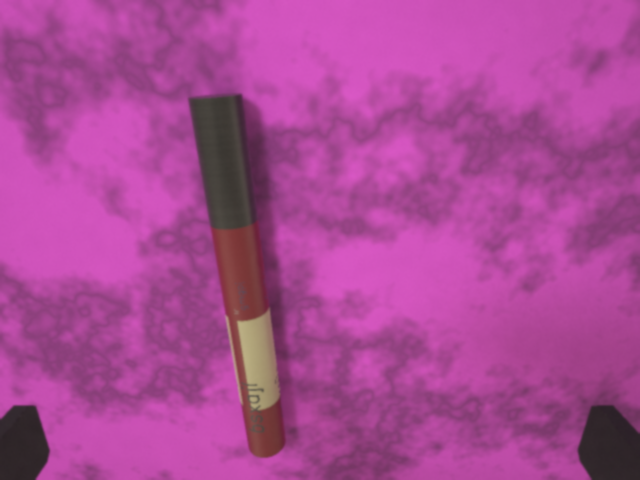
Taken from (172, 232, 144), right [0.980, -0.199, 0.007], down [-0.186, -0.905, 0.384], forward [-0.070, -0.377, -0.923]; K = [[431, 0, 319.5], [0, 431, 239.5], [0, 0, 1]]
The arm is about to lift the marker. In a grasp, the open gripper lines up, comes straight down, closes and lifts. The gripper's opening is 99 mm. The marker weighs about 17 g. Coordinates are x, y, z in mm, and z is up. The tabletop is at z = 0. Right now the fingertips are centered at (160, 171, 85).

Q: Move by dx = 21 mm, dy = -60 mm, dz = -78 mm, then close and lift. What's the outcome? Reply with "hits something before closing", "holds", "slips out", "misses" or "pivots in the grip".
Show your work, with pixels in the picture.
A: Open fingertips: (272, 377) and (519, 377)
Their height above the table: 6 mm
Way in: a finger hits the marker at (265, 404).
Answer: hits something before closing

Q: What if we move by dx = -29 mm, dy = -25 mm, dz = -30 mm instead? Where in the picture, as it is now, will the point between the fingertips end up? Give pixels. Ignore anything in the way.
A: (231, 426)

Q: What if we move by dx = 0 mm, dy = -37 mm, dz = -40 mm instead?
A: (340, 414)
